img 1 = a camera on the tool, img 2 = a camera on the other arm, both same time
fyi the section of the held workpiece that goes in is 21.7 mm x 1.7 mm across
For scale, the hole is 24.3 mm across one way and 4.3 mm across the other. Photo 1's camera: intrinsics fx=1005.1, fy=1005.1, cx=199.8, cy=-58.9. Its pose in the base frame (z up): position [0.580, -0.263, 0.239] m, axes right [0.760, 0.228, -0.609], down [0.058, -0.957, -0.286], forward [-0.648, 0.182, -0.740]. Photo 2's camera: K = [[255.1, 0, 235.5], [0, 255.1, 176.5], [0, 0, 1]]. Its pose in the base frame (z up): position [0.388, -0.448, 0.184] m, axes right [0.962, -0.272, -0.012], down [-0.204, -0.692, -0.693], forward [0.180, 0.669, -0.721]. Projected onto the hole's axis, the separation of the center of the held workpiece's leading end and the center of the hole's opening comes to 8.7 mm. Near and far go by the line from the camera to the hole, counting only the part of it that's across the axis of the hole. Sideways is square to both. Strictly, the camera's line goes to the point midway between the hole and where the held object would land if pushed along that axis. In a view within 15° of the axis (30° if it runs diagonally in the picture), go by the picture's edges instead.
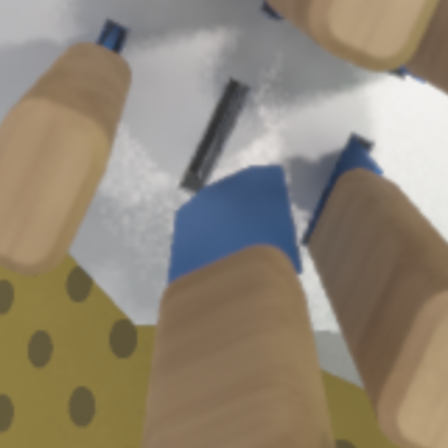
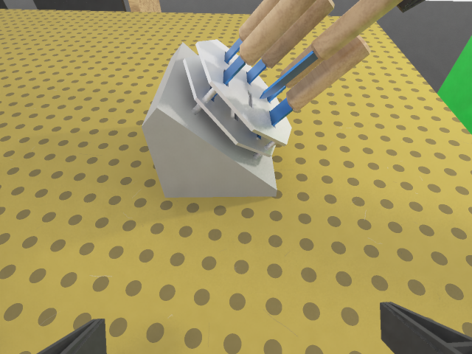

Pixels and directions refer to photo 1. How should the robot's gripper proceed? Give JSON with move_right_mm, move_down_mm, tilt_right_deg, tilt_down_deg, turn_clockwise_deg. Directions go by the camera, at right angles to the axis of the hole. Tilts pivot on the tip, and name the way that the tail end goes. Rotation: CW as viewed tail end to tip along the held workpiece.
{"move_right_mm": -2.4, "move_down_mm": -6.0, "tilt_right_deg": 3, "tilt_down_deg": -6, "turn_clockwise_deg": -40}

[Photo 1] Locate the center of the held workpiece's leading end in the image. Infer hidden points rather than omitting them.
[229, 177]

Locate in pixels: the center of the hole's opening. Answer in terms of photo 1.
[215, 137]

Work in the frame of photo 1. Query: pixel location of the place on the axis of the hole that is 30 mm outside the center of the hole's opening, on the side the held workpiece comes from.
[222, 172]

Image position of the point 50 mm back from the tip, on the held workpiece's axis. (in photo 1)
[232, 293]

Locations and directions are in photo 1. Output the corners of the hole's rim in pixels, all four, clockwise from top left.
[231, 78], [250, 87], [199, 195], [180, 187]

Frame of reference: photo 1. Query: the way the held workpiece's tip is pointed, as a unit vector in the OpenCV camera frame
[0.02, -0.11, 0.99]

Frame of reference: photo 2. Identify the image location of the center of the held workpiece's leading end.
[262, 98]

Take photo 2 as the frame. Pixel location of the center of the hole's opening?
[250, 99]

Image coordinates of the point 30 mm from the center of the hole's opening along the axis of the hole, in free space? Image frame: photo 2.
[278, 73]

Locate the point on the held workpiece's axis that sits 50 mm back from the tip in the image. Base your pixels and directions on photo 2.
[315, 54]

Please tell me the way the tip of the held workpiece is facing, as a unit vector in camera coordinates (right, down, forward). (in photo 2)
[-0.68, 0.43, 0.59]

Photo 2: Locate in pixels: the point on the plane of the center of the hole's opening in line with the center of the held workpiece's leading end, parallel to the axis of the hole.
[254, 105]

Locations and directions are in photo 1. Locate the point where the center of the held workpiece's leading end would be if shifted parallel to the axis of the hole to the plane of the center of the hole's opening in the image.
[227, 166]
